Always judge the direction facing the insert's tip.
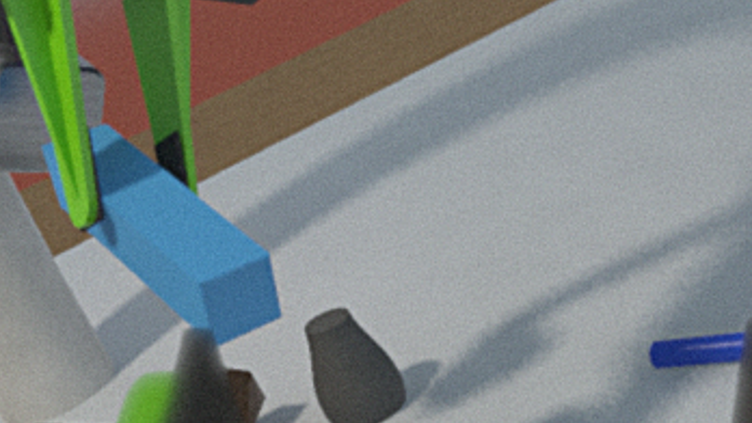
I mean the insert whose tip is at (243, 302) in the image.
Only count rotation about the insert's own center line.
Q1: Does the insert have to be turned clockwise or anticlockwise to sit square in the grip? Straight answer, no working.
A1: clockwise
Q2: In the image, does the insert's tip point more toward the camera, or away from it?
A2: toward
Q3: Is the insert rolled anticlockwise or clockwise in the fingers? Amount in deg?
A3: 22 degrees anticlockwise
